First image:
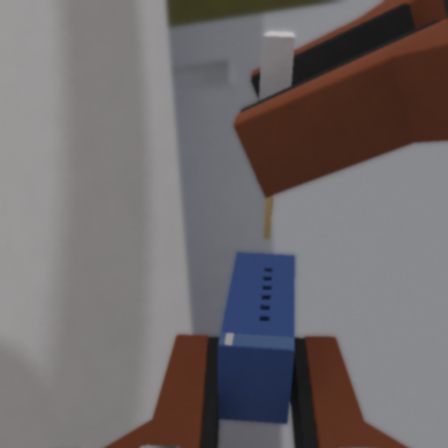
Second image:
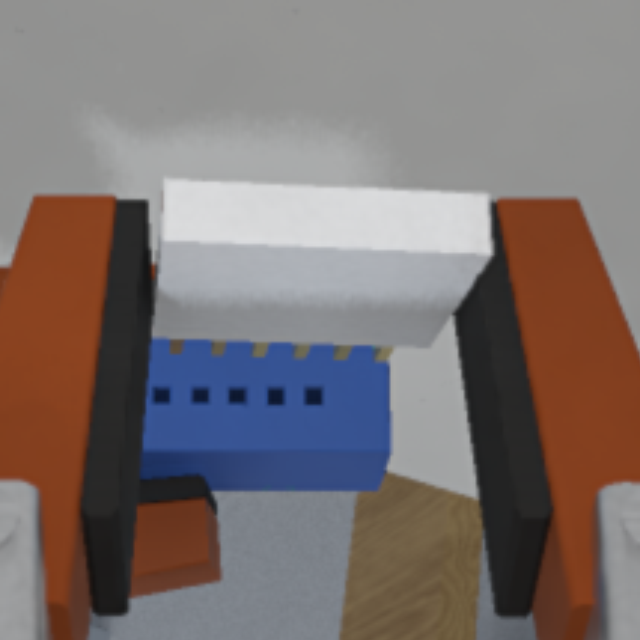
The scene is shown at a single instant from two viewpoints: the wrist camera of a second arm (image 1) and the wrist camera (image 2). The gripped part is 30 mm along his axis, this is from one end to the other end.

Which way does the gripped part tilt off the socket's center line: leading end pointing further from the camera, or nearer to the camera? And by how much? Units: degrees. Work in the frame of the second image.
further, 1 degree
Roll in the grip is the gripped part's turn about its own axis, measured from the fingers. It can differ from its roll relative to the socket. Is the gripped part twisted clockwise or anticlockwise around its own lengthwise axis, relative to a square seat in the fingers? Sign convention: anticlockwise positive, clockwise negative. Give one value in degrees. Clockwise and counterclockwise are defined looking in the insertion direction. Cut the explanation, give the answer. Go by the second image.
0
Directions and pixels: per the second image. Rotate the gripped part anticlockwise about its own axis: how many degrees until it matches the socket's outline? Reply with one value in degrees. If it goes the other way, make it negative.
0
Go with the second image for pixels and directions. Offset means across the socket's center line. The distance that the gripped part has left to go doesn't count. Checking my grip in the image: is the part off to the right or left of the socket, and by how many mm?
Right, 5.4 mm
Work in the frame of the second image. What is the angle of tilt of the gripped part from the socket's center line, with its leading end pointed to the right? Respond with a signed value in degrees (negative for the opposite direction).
-6
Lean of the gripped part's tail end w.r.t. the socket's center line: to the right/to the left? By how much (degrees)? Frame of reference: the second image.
right, 6 degrees
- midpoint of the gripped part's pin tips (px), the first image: x=268, y=221
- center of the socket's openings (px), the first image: x=266, y=291
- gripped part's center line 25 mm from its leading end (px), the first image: x=277, y=68
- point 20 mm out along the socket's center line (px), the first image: x=272, y=185
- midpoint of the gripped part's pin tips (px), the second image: x=278, y=352
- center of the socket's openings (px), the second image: x=218, y=395
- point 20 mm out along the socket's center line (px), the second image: x=213, y=323
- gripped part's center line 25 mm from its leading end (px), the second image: x=319, y=242
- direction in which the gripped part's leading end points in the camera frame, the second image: [-0.11, 0.39, 0.91]
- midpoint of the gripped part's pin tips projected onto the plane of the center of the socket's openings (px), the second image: x=276, y=391
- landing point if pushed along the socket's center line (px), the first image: x=265, y=277
